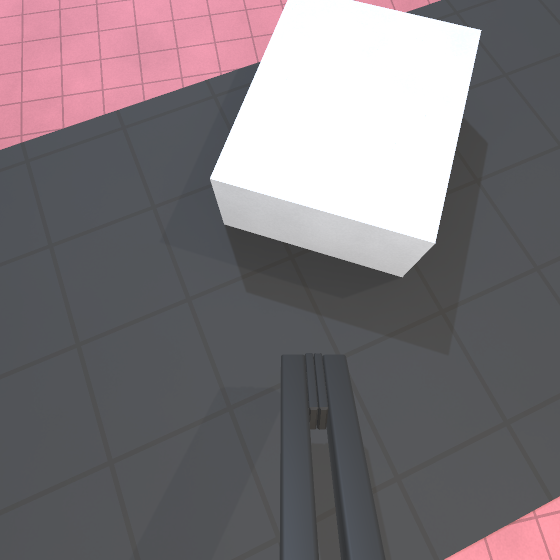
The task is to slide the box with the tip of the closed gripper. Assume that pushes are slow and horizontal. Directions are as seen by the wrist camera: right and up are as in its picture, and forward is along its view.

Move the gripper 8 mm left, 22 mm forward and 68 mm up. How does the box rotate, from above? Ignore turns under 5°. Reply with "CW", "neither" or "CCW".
CW

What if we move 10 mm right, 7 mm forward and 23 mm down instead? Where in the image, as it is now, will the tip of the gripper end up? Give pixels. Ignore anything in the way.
(341, 430)

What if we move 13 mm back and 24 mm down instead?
(318, 460)
